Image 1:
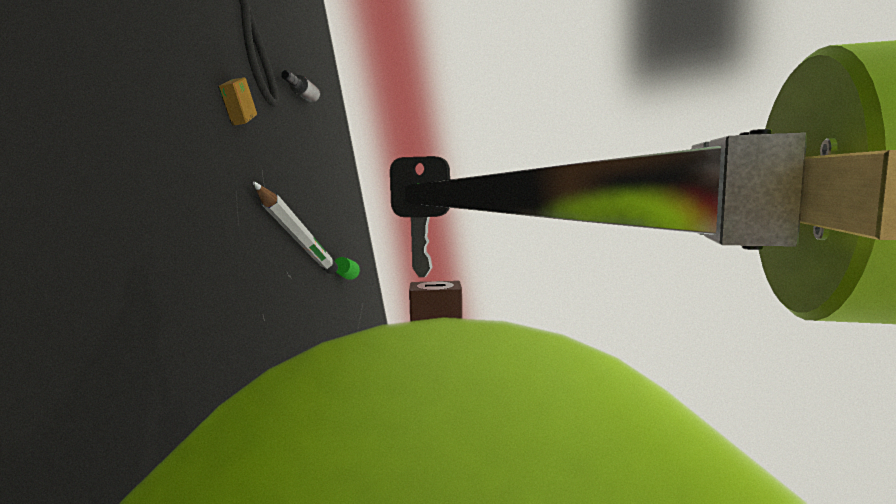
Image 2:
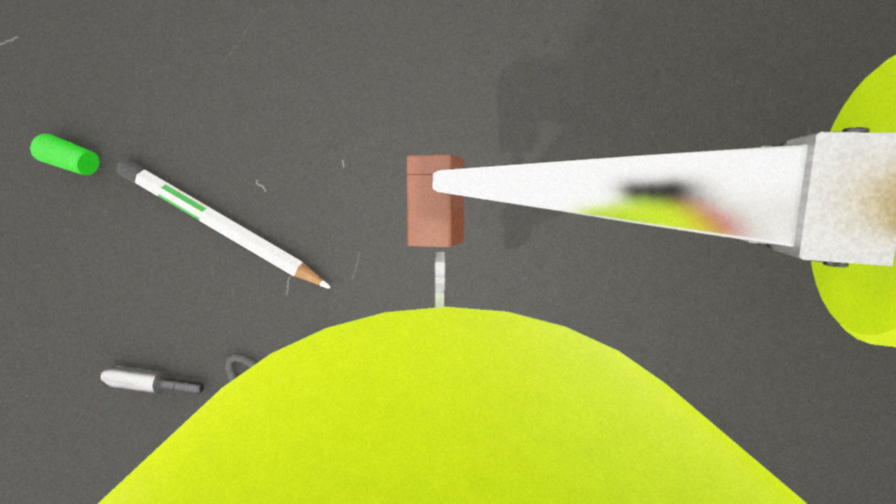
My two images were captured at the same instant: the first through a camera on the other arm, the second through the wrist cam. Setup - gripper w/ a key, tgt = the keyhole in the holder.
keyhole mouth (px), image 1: [435, 285]
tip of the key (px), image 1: [422, 276]
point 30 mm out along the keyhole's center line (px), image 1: [432, 194]
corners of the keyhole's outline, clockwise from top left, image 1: [425, 284], [445, 284], [445, 286], [424, 286]
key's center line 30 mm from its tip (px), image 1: [420, 185]
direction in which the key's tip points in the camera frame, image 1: [0.02, 0.99, 0.14]
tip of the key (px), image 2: [440, 251]
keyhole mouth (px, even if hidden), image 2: [436, 243]
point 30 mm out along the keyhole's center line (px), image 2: [436, 337]
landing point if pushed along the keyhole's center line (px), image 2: [440, 242]
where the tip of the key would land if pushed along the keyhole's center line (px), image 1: [423, 285]

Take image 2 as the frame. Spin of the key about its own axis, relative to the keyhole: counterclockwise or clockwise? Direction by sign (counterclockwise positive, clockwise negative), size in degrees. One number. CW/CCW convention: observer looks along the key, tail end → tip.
-16.7

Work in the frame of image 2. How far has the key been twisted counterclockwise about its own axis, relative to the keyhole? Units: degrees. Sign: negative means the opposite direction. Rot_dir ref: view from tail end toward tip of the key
-16.7

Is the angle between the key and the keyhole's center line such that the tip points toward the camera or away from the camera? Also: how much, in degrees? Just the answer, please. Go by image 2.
toward, 0.2 degrees

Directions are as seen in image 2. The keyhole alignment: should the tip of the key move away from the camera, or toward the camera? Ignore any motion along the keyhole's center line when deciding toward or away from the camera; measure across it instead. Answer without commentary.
toward

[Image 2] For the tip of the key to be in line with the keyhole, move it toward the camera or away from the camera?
toward

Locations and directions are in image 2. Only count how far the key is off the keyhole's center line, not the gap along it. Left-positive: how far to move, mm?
1 mm

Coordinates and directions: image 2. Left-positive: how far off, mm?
-1 mm

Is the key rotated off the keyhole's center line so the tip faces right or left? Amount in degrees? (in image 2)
right, 0.7 degrees
